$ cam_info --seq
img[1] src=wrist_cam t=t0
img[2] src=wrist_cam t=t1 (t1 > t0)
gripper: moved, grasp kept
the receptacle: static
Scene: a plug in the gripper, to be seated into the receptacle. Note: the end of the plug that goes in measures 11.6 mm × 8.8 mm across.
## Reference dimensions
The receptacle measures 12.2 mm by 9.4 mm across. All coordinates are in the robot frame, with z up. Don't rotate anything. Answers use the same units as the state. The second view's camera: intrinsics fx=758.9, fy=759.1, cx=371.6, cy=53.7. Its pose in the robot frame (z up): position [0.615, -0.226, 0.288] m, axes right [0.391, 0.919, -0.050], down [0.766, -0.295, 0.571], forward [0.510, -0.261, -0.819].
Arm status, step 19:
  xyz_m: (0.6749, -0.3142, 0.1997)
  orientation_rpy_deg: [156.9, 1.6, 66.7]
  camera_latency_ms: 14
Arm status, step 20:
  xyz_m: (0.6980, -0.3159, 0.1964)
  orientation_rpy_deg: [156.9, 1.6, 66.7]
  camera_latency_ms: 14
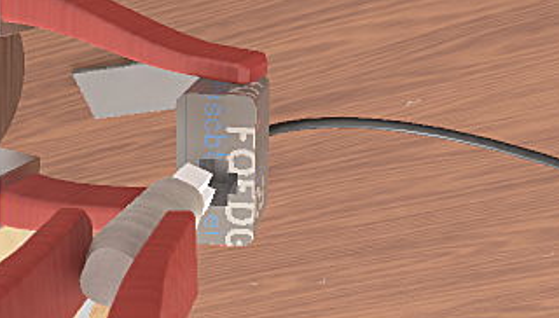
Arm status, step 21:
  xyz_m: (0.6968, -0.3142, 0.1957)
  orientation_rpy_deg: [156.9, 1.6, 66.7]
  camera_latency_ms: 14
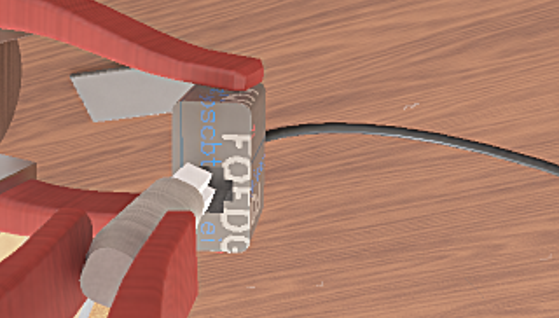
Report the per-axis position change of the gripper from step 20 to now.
(-0.0012, 0.0017, -0.0007)
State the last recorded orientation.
[156.9, 1.6, 66.7]
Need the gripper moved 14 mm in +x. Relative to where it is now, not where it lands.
(0.0140, 0.0000, 0.0000)
